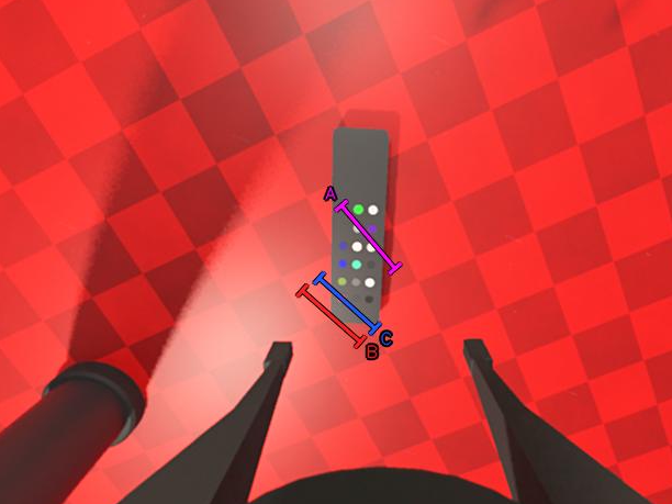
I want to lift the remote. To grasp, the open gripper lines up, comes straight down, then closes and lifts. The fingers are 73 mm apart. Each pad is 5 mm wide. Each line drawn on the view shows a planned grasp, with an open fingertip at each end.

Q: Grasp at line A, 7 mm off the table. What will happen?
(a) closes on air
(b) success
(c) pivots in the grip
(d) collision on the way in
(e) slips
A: d
